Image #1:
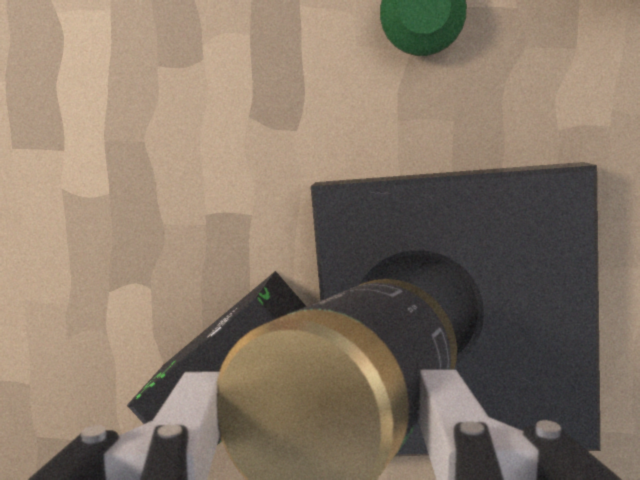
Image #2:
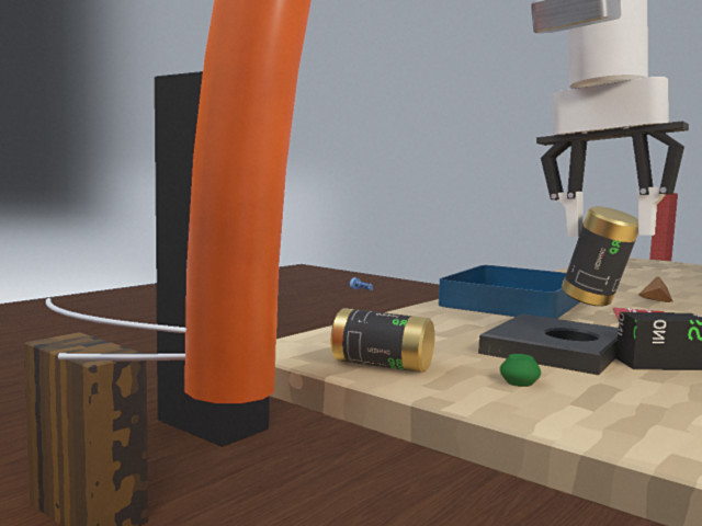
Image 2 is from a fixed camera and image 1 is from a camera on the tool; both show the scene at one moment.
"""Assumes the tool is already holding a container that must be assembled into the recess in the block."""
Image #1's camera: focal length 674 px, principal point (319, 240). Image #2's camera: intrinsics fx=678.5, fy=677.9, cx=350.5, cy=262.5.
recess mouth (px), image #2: (571, 334)
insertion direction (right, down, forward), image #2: [-0.03, 0.99, 0.14]
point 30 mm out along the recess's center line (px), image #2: (574, 301)
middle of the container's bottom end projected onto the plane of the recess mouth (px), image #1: (390, 313)
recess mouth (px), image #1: (417, 314)

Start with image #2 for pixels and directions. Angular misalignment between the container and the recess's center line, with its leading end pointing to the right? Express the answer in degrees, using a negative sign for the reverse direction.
-14

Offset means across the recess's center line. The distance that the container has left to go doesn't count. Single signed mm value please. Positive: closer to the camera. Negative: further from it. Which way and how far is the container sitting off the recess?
3.3

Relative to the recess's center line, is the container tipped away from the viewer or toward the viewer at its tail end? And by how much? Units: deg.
11° toward
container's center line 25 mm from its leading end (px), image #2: (595, 270)
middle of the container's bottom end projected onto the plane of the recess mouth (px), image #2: (582, 336)
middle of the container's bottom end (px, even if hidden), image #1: (390, 344)
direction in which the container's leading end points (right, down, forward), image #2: [-0.19, 0.91, 0.38]
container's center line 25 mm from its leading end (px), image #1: (367, 363)
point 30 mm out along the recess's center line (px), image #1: (421, 339)
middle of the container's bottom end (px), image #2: (585, 295)

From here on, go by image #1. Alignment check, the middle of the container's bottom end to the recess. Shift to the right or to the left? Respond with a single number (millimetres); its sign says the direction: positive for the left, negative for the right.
-10.2

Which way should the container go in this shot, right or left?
It should go right.

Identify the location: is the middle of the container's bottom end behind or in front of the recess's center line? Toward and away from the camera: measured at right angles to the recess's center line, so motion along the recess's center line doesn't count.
in front

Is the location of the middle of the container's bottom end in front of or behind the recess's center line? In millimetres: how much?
1.1 mm in front
